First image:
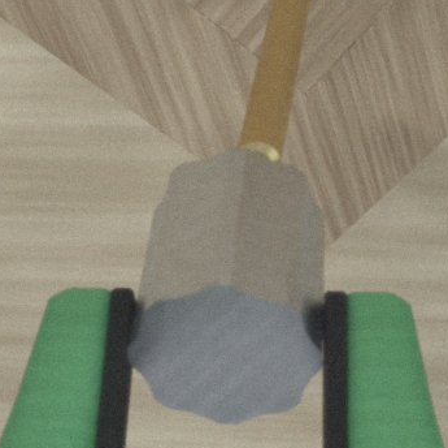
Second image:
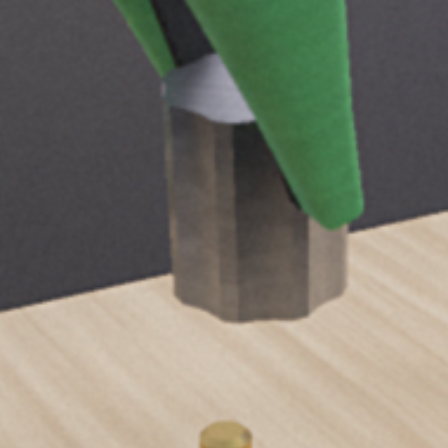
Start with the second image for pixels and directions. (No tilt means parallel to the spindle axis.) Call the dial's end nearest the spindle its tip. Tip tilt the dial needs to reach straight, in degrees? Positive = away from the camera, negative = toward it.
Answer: -4°

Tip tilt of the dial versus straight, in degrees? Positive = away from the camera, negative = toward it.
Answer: +4°

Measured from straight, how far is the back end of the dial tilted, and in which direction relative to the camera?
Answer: 4°, toward the camera

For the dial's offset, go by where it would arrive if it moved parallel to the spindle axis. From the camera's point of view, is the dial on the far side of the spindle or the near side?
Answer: The far side

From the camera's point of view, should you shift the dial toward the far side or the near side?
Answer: The near side

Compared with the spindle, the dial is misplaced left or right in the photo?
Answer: Right
